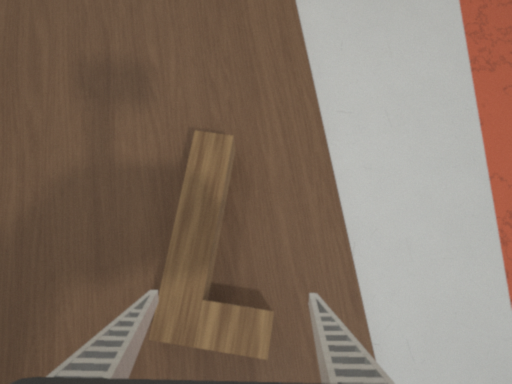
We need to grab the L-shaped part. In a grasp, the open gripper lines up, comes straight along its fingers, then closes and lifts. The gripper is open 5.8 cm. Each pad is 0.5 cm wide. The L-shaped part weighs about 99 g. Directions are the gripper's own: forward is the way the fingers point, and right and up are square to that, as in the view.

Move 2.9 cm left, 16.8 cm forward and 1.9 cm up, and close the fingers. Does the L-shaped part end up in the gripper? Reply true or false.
true
